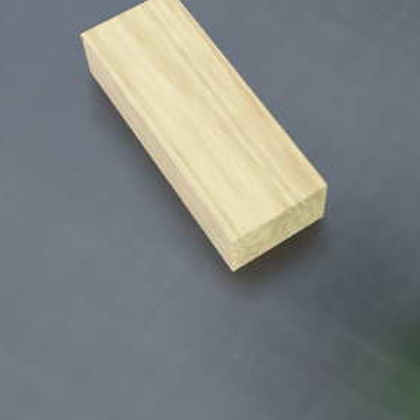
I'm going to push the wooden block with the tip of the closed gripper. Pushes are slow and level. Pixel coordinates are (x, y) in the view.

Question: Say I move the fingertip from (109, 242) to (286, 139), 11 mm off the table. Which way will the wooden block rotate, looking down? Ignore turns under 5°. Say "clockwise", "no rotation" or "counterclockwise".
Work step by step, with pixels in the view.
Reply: In the view, it goes mostly right.
The center of mass is at (200, 123).
The push's line passes below the center of mass.
Pushing right, below the center of mass, turns it counterclockwise.
Answer: counterclockwise
